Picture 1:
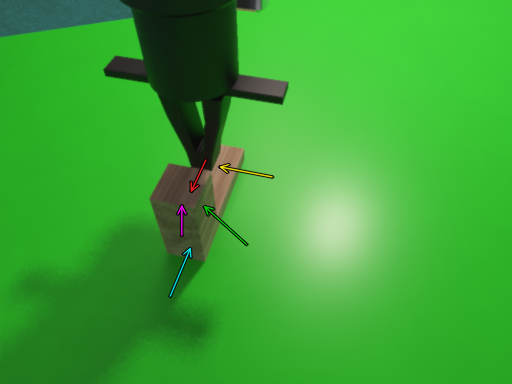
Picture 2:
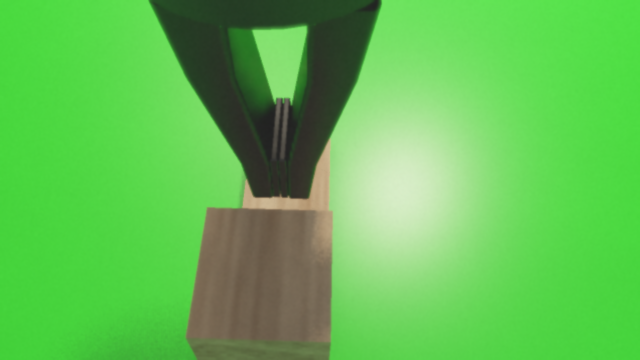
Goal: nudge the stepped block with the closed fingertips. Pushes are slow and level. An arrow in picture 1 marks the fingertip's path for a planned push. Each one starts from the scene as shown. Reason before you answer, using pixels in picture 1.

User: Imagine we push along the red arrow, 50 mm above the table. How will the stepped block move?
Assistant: Center of mass: (197, 202)
Path: (206, 159) to (191, 190)
Looking along the push, its line passes 1 mm left of the center of mass.
That leaves almost no lever to turn it.
Answer: It slides along with almost no turn.

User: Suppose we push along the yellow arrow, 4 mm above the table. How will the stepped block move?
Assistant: Center of mass: (197, 202)
Path: (272, 176) to (220, 167)
Looking along the push, its line passes 59 mm right of the center of mass.
Pushing on the right turns it counterclockwise.
Answer: It slides, and turns counterclockwise by about 20° (seen from above).
